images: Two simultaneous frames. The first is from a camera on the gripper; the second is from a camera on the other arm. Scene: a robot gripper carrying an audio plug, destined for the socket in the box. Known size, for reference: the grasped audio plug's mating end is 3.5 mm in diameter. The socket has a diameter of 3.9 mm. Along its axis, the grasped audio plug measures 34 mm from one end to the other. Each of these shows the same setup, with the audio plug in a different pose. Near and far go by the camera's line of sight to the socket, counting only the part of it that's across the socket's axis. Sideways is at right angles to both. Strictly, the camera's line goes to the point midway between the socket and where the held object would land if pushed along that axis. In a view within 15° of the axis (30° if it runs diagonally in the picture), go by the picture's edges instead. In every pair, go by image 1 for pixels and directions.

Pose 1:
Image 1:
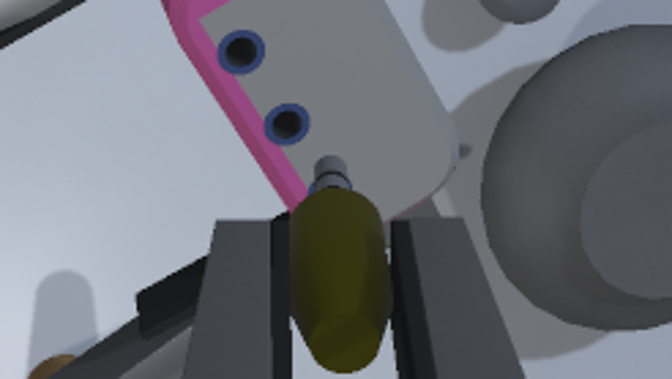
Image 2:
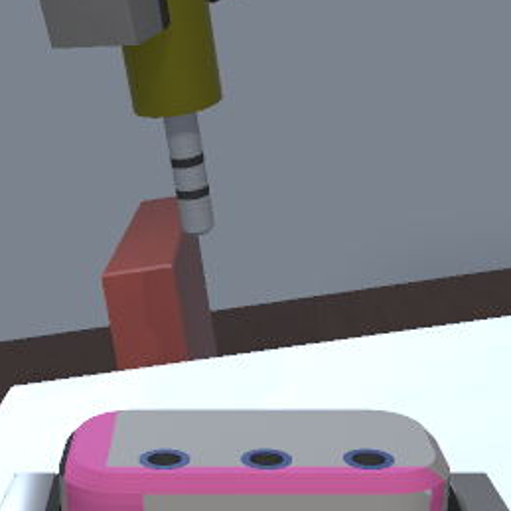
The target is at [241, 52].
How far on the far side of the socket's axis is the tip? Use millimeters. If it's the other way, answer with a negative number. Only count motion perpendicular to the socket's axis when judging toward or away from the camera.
3.8
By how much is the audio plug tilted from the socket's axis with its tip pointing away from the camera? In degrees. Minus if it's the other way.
8

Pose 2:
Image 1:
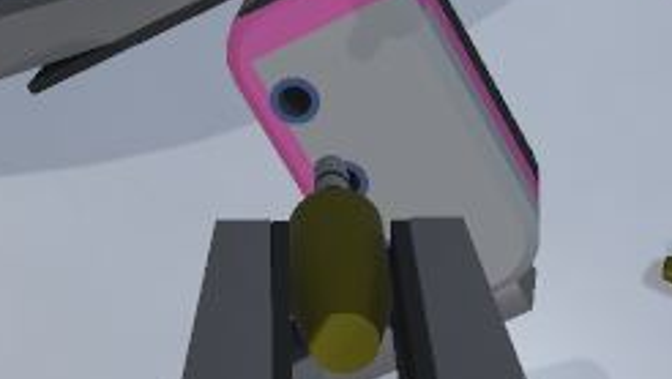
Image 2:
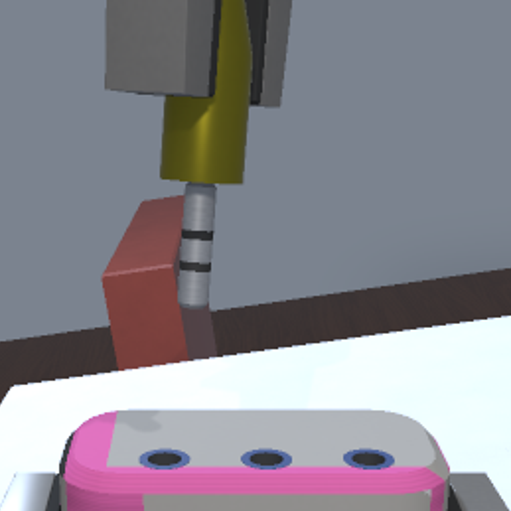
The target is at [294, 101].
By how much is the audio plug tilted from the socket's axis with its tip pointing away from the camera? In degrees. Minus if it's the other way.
3
